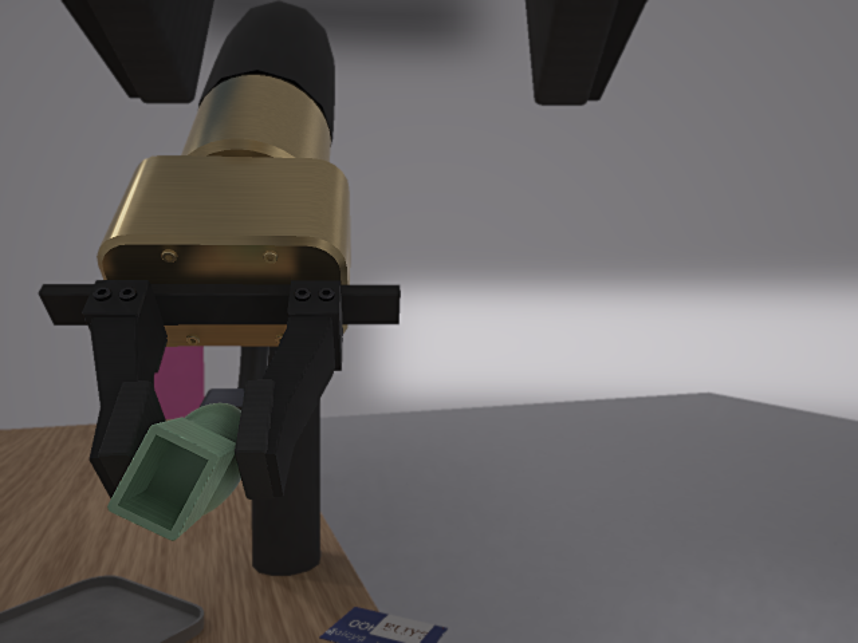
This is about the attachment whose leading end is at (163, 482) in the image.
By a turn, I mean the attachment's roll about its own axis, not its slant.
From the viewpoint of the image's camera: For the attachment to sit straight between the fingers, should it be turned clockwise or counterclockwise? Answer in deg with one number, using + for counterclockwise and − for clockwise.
+27
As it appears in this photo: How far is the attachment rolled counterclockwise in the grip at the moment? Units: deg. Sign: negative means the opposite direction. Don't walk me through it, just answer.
-27
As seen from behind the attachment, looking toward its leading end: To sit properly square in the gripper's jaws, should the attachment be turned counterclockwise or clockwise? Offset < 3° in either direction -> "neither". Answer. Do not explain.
Clockwise
